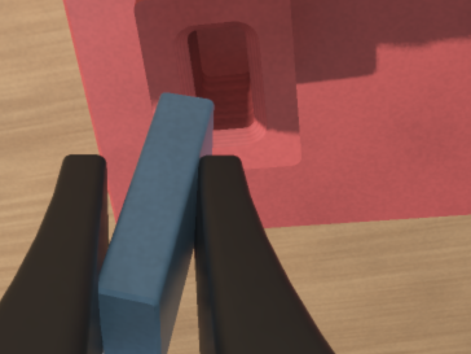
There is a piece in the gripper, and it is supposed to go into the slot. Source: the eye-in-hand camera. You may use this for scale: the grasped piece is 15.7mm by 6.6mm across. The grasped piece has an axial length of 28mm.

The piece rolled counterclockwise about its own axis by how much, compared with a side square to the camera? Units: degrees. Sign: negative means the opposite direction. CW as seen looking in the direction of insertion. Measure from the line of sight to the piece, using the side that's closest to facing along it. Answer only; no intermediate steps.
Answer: +10.8
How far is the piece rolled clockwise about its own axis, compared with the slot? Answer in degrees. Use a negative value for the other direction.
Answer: +8.9
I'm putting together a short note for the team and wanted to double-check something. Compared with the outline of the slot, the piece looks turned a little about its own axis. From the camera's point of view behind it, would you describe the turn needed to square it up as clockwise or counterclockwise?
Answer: Counterclockwise
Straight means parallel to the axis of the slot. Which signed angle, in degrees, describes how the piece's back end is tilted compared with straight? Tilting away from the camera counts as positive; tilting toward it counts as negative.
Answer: +10.6°
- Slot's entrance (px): (221, 87)
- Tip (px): (187, 137)
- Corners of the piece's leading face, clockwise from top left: (164, 92), (211, 99), (208, 179), (166, 171)
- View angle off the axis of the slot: 34.1°
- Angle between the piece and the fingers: 20.2°
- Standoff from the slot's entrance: 12 mm
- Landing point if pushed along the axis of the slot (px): (190, 85)
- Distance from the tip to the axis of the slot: 4 mm
